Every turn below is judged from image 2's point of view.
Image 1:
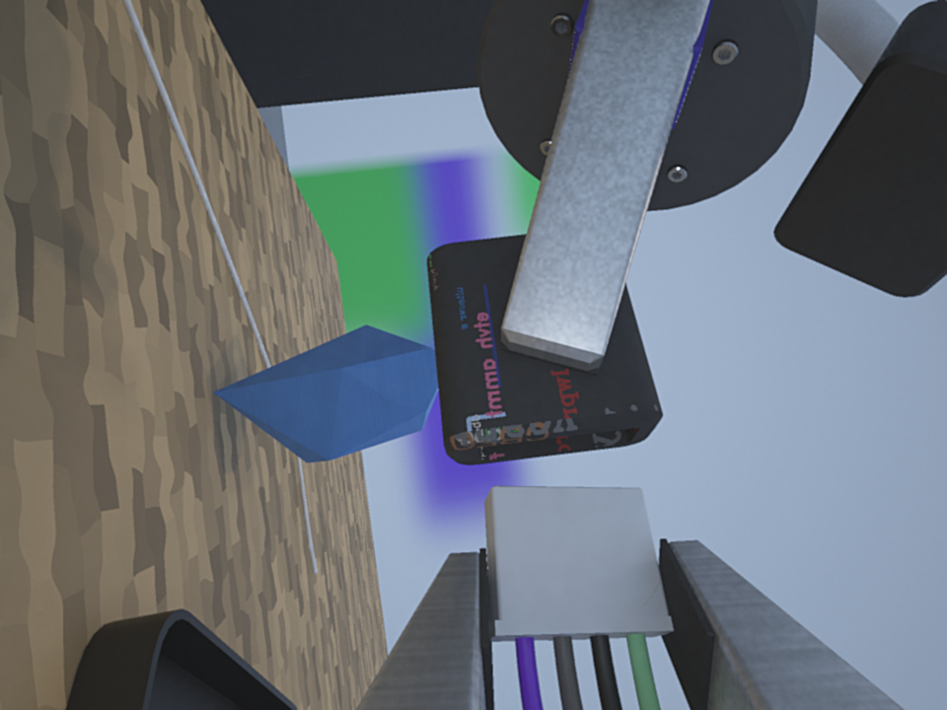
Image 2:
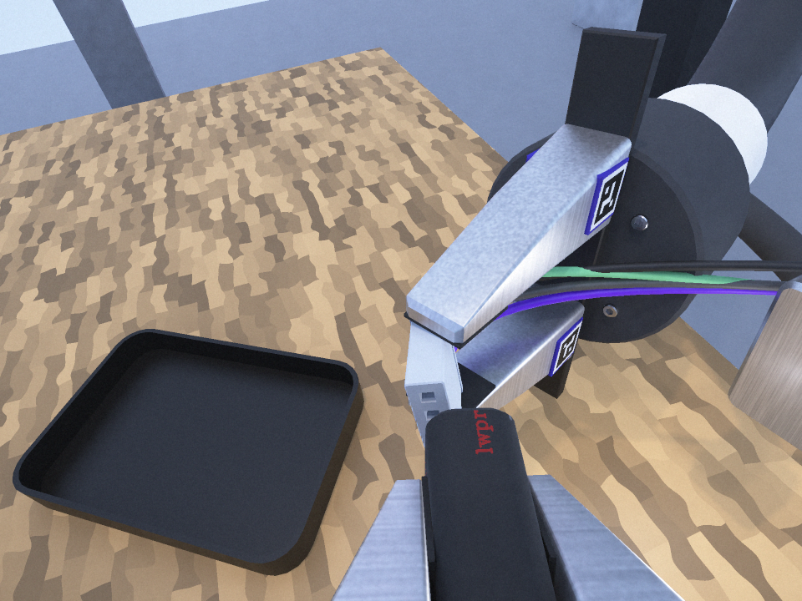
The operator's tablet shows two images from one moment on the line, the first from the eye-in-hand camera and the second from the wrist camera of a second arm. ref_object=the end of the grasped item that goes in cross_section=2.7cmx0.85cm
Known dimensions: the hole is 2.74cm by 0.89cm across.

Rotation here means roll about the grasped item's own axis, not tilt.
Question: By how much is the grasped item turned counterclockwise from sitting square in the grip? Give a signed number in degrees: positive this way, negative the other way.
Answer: 11
